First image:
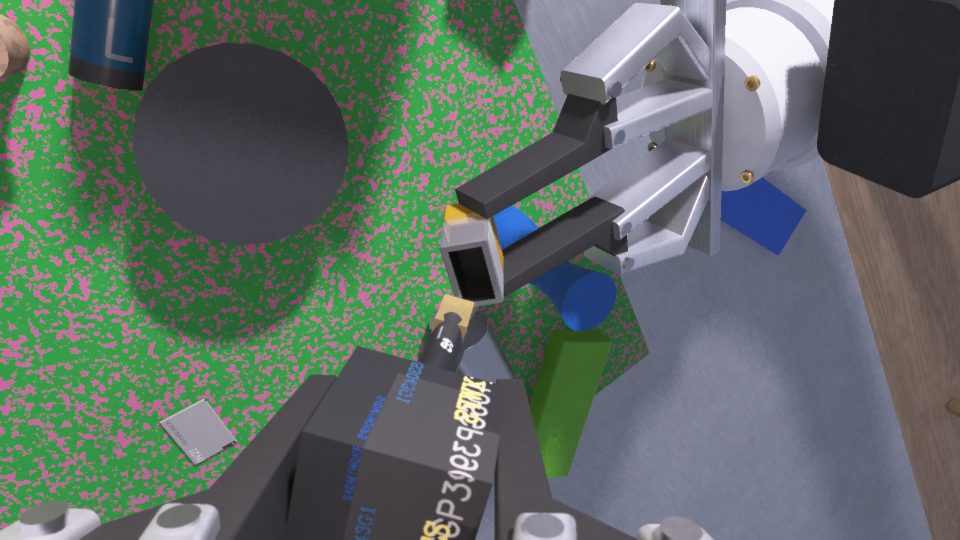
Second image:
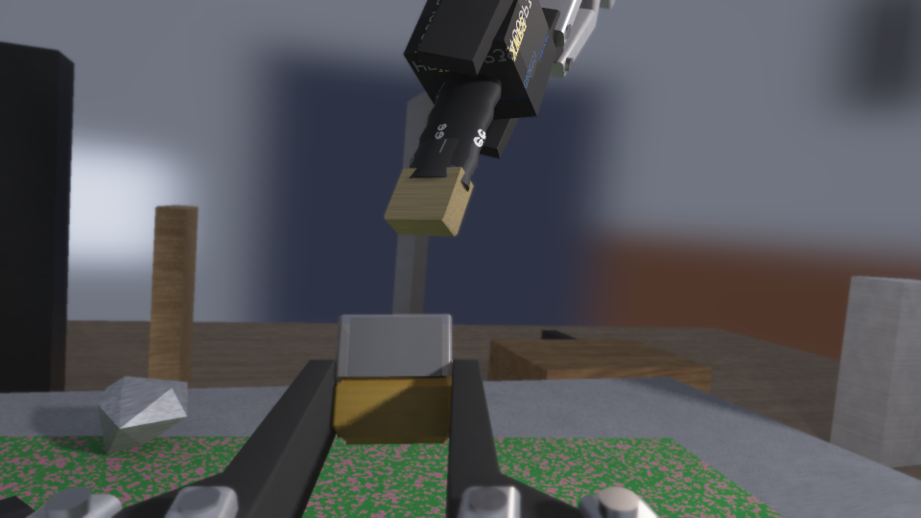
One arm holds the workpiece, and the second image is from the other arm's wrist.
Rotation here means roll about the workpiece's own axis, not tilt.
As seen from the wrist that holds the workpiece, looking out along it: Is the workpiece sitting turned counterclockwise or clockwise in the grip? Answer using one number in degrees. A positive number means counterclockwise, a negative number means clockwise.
-13

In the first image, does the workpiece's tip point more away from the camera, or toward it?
Away

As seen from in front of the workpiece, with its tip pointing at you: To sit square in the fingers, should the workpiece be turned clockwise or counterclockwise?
Clockwise

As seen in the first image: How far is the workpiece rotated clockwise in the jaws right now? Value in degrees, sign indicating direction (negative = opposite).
13

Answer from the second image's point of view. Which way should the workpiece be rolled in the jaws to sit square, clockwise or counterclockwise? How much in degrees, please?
13 degrees clockwise
